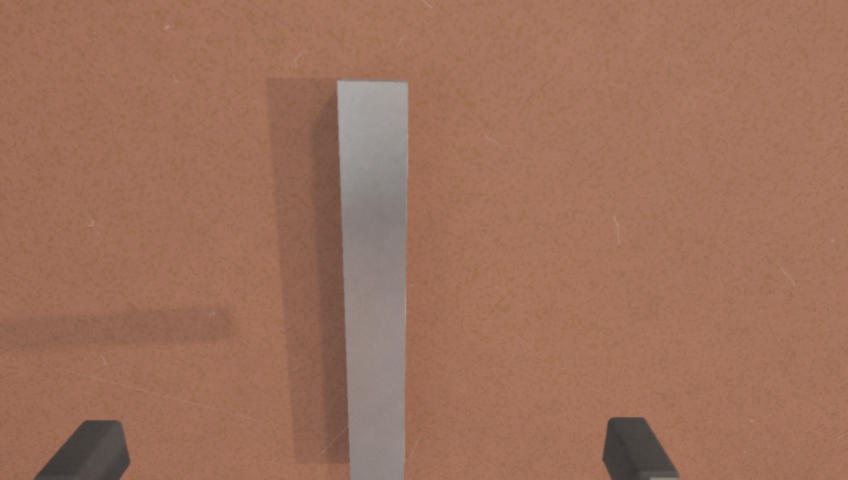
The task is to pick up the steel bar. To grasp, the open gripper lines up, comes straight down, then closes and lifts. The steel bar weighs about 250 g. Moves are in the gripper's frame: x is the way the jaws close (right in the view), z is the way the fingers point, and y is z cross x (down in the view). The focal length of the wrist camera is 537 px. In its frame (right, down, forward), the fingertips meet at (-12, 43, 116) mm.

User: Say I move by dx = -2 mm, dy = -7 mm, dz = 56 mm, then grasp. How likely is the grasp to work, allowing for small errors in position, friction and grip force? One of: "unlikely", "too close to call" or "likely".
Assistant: likely

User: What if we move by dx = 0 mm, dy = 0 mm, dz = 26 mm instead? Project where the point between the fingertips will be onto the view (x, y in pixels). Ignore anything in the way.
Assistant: (375, 371)

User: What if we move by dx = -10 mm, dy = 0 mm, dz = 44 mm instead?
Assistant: (345, 337)
